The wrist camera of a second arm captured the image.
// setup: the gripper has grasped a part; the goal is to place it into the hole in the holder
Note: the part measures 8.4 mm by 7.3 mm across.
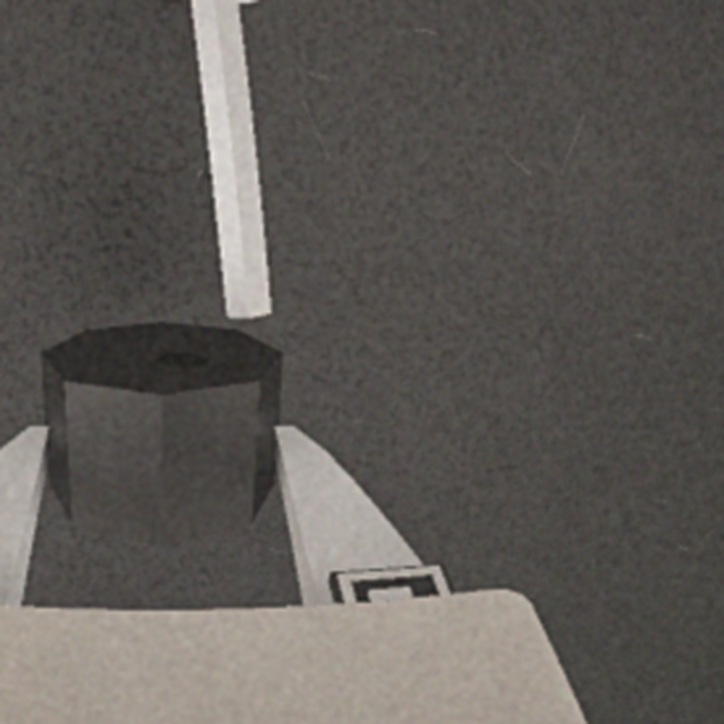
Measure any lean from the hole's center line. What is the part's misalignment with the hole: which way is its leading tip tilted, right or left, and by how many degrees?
Right, 7 degrees
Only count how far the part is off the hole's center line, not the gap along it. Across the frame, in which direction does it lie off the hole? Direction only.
right
